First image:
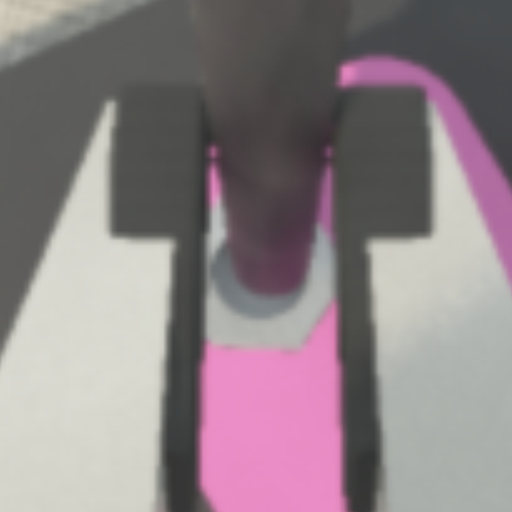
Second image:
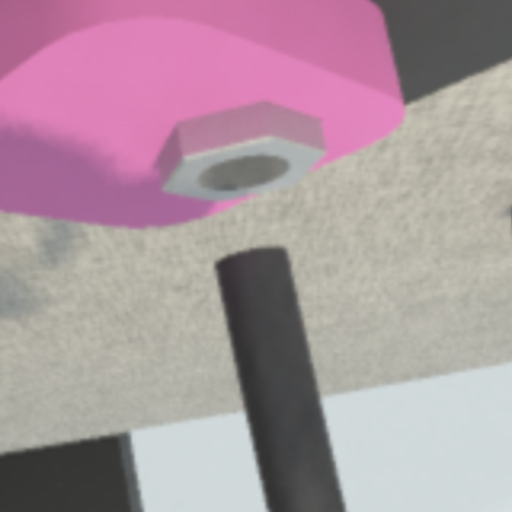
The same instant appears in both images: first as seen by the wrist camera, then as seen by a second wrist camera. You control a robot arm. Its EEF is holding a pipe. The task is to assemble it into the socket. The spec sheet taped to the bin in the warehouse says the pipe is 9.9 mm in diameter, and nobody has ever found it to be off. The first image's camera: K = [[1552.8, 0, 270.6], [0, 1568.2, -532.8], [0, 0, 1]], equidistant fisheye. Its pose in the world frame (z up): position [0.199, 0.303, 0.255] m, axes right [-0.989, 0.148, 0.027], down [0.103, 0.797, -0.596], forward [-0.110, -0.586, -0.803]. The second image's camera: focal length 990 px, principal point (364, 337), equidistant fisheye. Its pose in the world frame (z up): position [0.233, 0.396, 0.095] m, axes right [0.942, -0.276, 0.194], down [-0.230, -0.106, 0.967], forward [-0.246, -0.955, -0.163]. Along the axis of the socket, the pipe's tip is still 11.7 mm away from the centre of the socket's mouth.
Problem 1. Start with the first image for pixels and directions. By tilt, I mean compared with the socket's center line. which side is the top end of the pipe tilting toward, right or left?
left
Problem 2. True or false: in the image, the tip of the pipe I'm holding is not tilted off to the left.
True
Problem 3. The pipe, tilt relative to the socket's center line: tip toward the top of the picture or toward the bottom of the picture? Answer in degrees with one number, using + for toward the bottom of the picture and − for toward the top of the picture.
1
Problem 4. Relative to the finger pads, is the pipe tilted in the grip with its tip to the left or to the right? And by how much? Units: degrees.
0°
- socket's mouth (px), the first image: (260, 271)
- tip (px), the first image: (271, 258)
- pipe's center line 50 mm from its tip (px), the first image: (271, 175)
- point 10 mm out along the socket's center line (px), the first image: (262, 261)
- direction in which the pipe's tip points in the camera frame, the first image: [0.00, 0.61, 0.79]
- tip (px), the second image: (251, 258)
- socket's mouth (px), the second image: (243, 173)
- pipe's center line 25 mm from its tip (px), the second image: (291, 444)
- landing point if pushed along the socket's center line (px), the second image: (236, 175)
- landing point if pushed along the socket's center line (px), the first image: (268, 270)
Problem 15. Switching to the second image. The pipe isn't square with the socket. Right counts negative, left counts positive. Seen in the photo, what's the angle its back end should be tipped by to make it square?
2°
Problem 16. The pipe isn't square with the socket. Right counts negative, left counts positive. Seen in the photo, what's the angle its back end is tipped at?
-2°
